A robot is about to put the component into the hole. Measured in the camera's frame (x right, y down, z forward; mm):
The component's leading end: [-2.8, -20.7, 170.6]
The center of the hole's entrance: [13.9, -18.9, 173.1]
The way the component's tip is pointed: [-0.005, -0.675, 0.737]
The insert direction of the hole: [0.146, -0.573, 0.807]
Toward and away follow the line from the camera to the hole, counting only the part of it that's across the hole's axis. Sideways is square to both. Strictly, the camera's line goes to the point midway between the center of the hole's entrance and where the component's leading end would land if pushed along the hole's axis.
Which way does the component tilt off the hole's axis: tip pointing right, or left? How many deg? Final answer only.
10° left
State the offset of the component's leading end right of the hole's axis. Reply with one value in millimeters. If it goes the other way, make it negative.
-16.6
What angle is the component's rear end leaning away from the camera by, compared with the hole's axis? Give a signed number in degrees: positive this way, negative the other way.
+5
